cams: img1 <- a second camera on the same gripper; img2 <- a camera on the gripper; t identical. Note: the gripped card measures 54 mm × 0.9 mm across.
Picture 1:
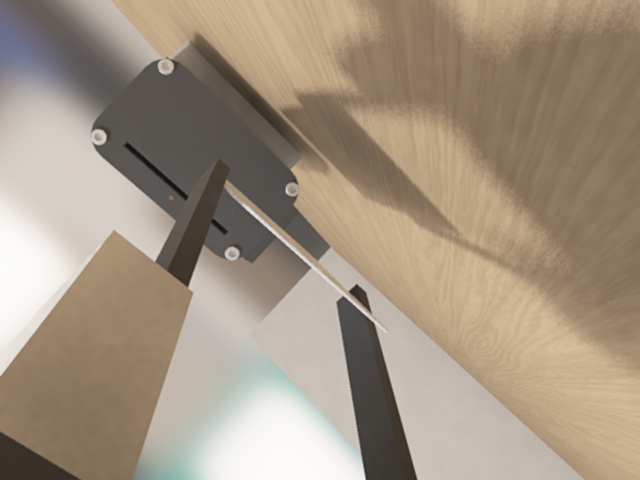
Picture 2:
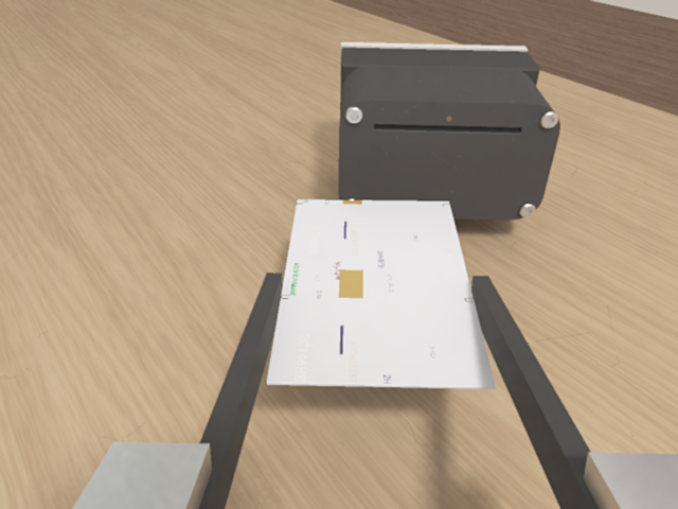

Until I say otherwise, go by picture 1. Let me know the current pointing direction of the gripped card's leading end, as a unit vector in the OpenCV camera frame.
[-0.25, -0.20, 0.95]

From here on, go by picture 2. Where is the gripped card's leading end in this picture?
x=372, y=201

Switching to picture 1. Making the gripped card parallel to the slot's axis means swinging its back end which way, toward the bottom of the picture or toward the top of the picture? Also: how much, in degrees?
0°

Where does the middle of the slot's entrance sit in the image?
x=178, y=190

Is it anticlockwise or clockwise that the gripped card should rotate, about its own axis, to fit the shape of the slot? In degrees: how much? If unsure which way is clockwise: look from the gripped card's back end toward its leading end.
1° clockwise

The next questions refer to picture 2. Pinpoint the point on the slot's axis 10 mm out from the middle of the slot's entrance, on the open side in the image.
x=451, y=140

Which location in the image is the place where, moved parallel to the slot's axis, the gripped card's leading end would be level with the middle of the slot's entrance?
x=371, y=168

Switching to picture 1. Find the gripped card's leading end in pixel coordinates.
x=262, y=213

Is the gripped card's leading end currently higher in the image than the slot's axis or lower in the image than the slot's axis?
lower

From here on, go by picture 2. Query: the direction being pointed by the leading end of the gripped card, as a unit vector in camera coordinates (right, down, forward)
[0.03, -0.58, 0.81]

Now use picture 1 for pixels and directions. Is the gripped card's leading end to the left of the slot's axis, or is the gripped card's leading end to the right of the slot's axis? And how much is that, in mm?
31.9 mm right

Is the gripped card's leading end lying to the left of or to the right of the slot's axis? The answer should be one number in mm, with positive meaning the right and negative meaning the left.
31.9

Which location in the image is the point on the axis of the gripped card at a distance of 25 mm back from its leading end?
x=273, y=224

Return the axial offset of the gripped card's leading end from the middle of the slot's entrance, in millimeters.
25.4

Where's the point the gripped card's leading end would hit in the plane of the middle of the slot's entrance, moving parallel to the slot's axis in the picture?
x=254, y=204

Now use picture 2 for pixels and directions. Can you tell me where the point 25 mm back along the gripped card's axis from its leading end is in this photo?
x=374, y=240

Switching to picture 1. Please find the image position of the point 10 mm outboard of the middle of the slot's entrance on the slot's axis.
x=178, y=193

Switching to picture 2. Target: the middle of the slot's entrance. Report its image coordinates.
x=447, y=129

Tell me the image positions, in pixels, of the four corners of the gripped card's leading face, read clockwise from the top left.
x=301, y=199, x=444, y=201, x=444, y=203, x=301, y=201
